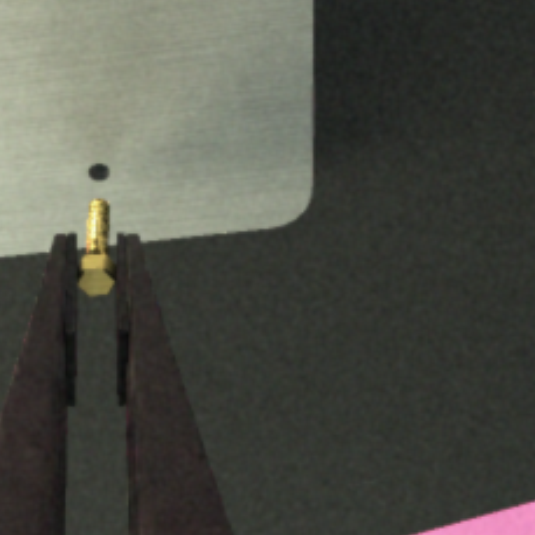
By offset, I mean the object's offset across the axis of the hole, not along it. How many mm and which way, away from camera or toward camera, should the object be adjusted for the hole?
2 mm toward the camera.
